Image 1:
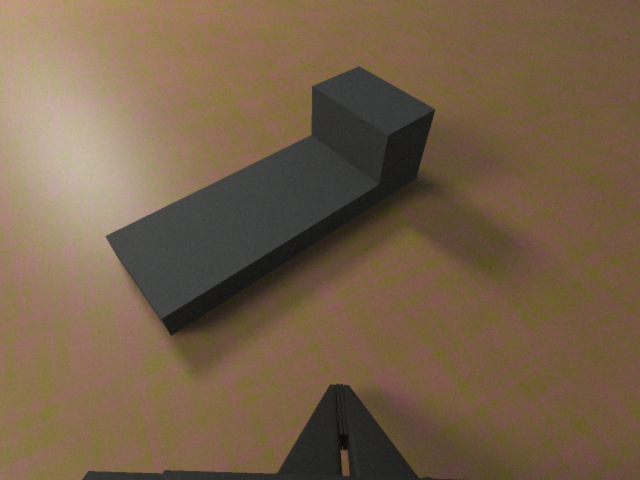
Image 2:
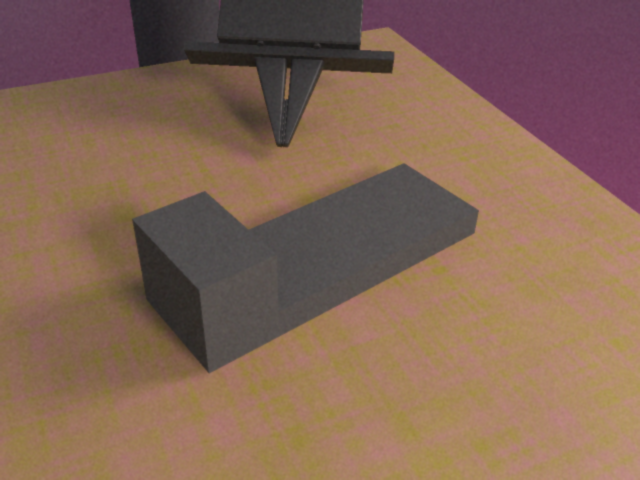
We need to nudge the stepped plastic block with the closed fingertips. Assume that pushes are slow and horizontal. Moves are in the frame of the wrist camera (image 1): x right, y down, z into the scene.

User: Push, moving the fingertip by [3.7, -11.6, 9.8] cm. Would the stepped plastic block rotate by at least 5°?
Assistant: Yes.

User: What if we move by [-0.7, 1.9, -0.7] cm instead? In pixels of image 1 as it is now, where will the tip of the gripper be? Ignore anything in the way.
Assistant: [319, 449]
